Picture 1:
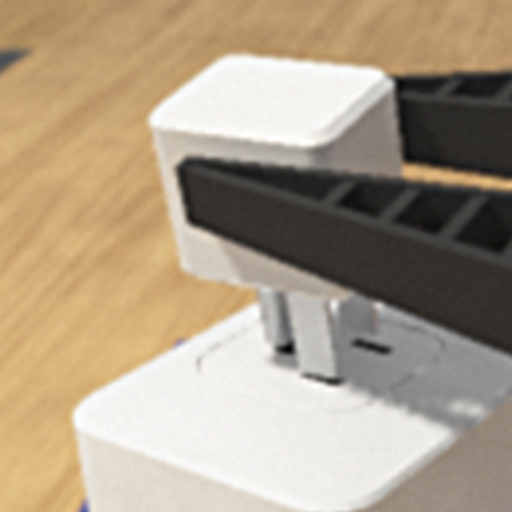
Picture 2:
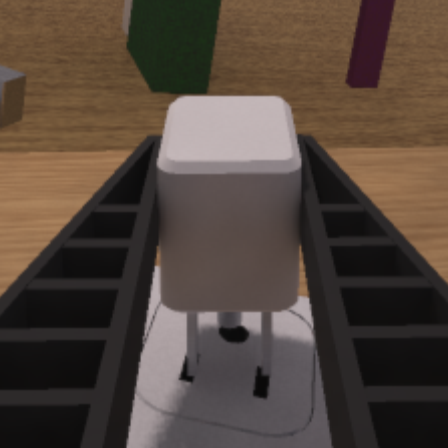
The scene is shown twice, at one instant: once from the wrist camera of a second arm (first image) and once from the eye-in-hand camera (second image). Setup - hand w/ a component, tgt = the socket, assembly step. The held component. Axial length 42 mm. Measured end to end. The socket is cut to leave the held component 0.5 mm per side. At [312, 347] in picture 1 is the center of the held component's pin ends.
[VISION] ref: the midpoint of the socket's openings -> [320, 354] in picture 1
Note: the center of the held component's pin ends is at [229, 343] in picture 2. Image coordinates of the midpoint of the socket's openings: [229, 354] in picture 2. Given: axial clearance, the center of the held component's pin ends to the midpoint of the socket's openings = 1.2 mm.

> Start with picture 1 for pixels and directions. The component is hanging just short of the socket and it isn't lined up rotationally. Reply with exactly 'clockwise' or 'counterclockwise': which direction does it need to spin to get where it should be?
clockwise
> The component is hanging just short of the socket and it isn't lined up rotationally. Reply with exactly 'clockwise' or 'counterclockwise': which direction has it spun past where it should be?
counterclockwise
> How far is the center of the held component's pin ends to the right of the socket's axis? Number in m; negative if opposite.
-0.0012
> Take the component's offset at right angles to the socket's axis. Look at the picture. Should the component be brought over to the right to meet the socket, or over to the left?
right
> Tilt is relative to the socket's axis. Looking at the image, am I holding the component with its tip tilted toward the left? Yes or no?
No
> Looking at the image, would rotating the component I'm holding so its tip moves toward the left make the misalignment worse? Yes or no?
No
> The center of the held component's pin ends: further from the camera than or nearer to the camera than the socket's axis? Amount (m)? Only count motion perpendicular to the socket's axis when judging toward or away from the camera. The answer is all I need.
Further, 0.0005 m
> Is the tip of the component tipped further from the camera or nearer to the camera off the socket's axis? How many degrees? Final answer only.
Further, 7 degrees
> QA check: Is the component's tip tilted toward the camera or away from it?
The tip is tilted 7° away from the camera.
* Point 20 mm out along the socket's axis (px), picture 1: [312, 233]
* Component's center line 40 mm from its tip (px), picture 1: [272, 107]
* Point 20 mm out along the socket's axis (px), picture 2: [246, 255]
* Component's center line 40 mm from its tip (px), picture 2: [229, 138]
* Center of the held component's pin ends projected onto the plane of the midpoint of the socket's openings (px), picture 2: [228, 348]
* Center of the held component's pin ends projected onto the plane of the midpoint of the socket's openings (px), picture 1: [312, 353]
